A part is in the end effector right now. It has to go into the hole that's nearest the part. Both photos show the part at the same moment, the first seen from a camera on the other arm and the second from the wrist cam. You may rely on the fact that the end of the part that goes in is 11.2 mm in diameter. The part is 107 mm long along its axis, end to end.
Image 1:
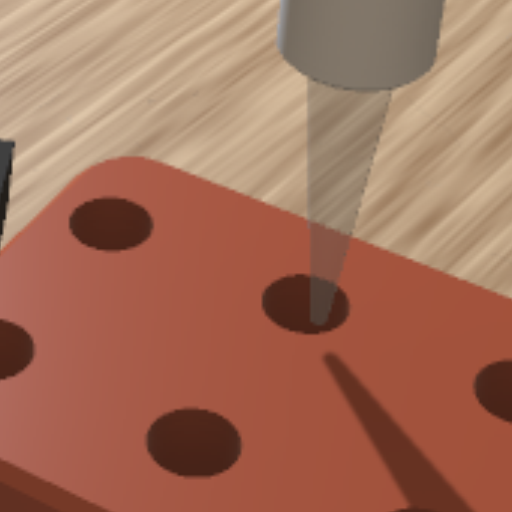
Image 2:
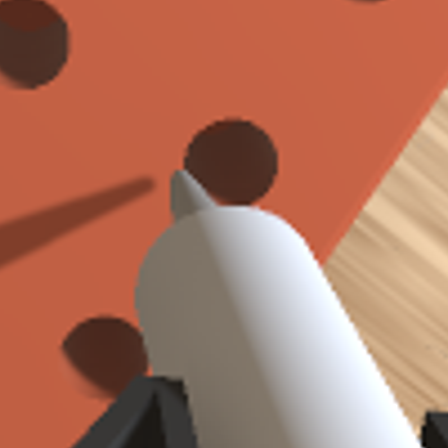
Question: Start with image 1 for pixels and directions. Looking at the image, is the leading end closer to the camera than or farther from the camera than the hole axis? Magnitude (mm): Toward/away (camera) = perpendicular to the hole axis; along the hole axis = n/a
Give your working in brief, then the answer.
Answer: Image 1: leading end at [318, 319], hole at [305, 303]
Image 2: leading end at [180, 178], hole at [230, 164]
Let g be the gap along the axis, d the offset away from image 1's camera, and s the offset to the right in image 1
s ≈ 1.9 mm
In image 1 it looks -1.9 mm out along the axis: 0.75 g + 0.66 d = -1.9
In image 2 it looks -6.5 mm across the axis (right is positive): 0.88 d - 0.48 s = -6.5
Solving: g = 3.1 mm, d = -6.4 mm
=> 6.4 mm closer
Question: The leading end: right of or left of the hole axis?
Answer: right
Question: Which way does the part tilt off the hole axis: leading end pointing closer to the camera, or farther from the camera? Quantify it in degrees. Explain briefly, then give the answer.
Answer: Leading end at [318, 319]
30 mm back along its center line: [344, 131]
If it were straight, that would be at [339, 138]
The difference has a component of 8.2 px farther from the camera
At about 4.84 px/mm, that's 8.2 / 4.84 = 1.7 mm
Its tail end leans asin(1.7 / 30) = 3° that way, so its leading end points closer to the camera
=> 3 degrees closer
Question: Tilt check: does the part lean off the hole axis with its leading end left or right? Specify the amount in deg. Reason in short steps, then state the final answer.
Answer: Leading end at [318, 319]
30 mm back along its center line: [344, 131]
If it were straight, that would be at [339, 138]
The difference has a component of 3.7 px right
At about 8.19 px/mm, that's 3.7 / 8.19 = 0.5 mm
Its tail end leans asin(0.5 / 30) = 1° that way, so its leading end points left
=> 1 degree left
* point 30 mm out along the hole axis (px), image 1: [325, 126]
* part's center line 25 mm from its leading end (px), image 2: [205, 240]
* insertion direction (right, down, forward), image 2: [0.06, -0.33, 0.94]
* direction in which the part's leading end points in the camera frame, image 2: [0.00, -0.35, 0.94]
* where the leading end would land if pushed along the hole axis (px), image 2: [178, 172]
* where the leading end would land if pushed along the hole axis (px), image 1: [316, 337]
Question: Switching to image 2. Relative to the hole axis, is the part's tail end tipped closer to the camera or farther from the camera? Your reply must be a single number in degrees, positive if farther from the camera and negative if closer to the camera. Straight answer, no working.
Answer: +2
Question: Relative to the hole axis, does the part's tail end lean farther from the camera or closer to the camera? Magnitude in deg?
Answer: 2 degrees farther
